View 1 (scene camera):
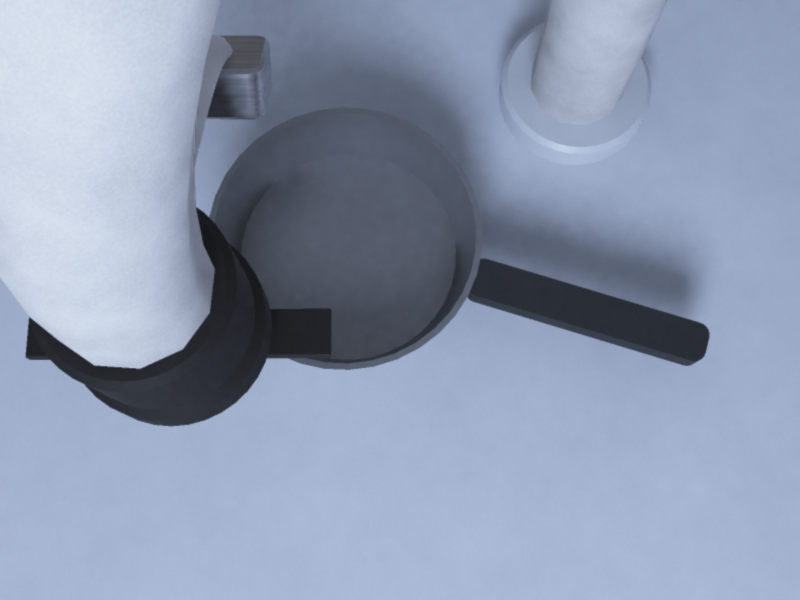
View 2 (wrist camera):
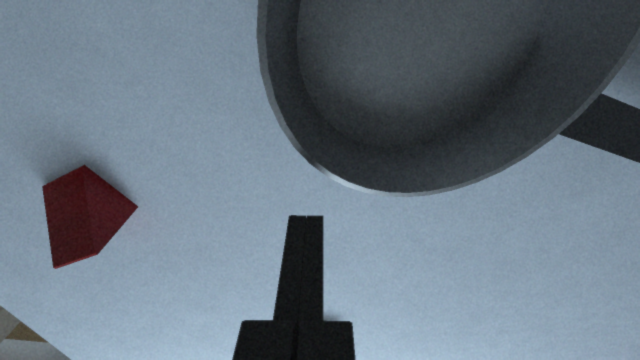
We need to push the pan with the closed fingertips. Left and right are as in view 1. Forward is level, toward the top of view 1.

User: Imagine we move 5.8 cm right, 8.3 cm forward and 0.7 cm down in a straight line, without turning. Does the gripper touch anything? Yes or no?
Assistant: No
